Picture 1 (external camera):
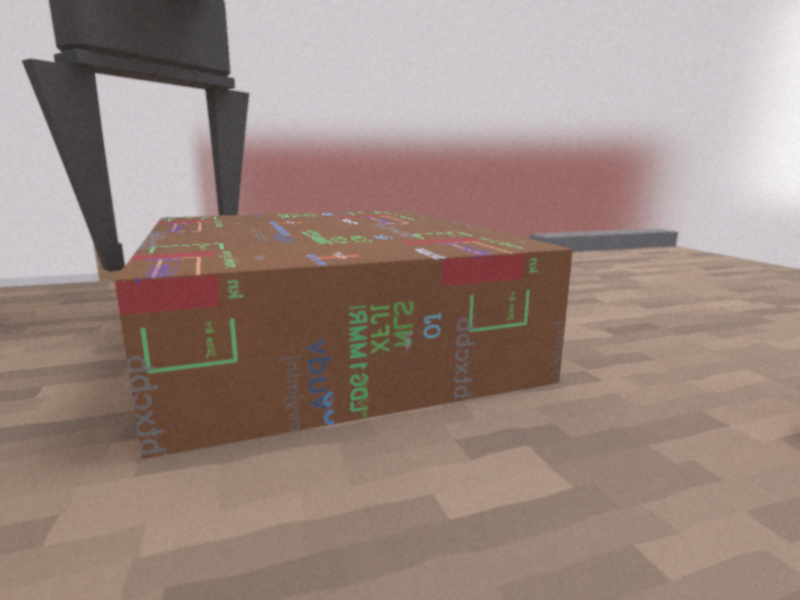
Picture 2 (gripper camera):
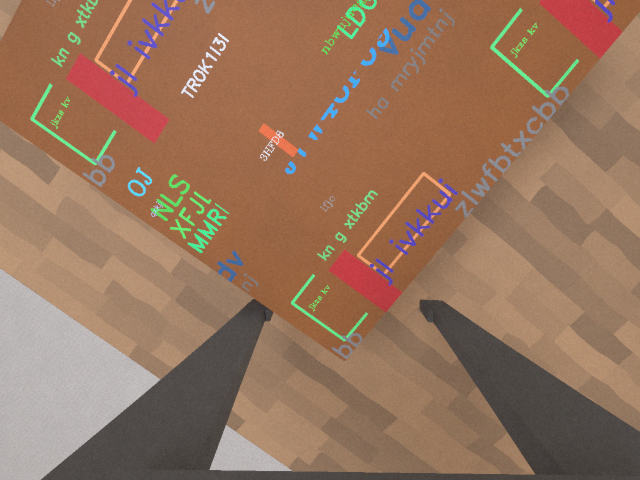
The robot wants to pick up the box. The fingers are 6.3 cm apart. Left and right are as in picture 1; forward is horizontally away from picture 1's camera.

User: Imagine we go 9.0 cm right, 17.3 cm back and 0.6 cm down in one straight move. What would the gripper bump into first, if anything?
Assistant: The box
